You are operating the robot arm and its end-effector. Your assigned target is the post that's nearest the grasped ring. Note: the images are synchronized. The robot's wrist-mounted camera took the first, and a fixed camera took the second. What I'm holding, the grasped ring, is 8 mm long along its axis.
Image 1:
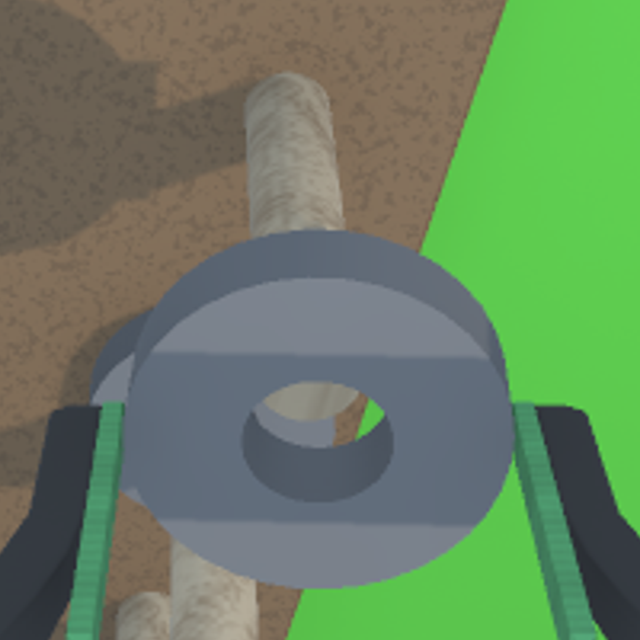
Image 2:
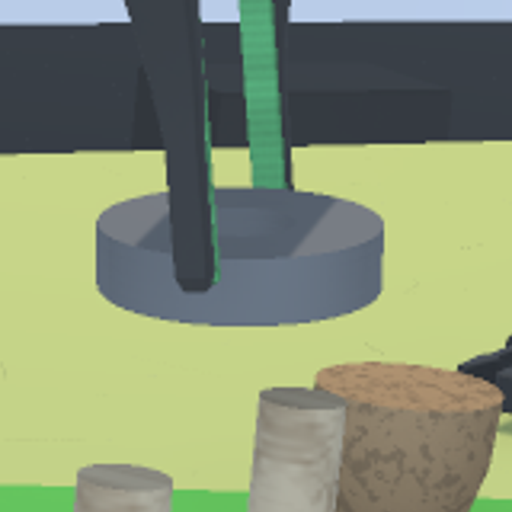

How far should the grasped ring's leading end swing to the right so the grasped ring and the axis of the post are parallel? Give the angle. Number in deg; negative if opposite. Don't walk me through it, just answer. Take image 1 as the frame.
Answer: -3
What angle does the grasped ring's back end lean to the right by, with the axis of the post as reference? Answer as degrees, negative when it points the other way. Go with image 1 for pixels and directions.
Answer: -3
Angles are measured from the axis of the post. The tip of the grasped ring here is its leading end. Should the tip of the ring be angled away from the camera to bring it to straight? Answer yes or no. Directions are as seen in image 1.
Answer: no
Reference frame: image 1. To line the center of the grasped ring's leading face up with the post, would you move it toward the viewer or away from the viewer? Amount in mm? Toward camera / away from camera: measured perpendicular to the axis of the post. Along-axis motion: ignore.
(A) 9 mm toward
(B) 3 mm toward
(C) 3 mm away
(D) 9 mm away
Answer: D
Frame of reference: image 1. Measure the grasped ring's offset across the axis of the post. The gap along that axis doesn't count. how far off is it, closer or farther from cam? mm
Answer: closer, 9 mm
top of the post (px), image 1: (309, 380)
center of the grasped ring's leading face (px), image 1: (318, 389)
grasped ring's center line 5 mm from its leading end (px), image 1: (317, 421)
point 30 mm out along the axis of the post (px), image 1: (327, 591)
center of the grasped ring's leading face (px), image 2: (239, 287)
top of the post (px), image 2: (302, 398)
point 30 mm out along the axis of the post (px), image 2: (327, 160)
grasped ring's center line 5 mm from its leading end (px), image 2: (239, 248)
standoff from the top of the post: 13 mm
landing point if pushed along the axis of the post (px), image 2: (229, 387)
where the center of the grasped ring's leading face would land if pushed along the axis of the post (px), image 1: (311, 308)
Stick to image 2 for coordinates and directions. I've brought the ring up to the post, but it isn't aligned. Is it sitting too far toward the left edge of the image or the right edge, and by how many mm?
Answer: The left edge, 9 mm
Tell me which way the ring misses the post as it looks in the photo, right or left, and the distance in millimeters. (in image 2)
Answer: Left, 9 millimeters
